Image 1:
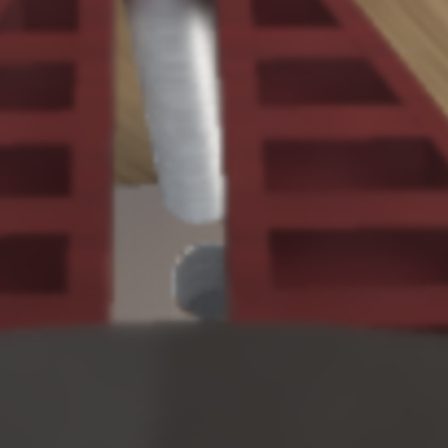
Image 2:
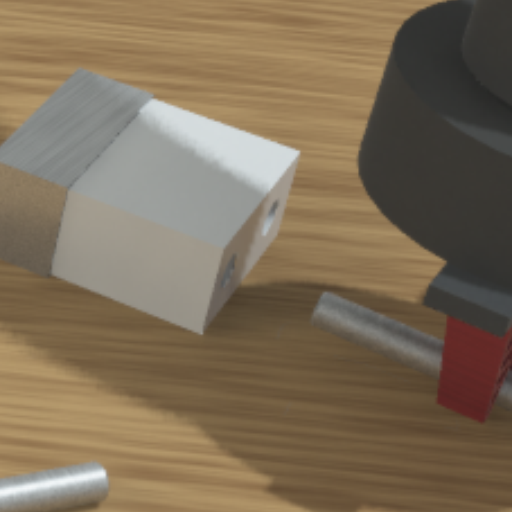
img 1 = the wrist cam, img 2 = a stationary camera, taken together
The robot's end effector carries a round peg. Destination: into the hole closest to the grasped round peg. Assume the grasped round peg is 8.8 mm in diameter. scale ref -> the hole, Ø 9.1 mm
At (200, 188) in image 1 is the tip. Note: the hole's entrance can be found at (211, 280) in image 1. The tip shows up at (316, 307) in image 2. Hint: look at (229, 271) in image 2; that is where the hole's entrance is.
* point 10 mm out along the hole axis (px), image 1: (207, 243)
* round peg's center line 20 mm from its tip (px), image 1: (183, 82)
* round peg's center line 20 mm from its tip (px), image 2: (399, 342)
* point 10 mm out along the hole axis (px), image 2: (269, 286)
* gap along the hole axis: 22 mm
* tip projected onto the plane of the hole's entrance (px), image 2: (228, 273)
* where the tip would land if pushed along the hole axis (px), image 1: (208, 274)

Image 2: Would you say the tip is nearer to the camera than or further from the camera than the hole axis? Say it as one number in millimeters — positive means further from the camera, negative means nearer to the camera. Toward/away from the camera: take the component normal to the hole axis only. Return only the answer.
1

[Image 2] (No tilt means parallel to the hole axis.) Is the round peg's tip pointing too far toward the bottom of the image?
No

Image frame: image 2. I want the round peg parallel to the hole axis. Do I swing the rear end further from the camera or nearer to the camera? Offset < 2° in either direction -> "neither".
nearer

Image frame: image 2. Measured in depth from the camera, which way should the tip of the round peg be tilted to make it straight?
Away from the camera

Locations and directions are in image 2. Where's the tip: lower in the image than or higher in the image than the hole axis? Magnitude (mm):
0 mm

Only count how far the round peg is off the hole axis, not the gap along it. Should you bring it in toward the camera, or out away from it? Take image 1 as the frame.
In toward the camera
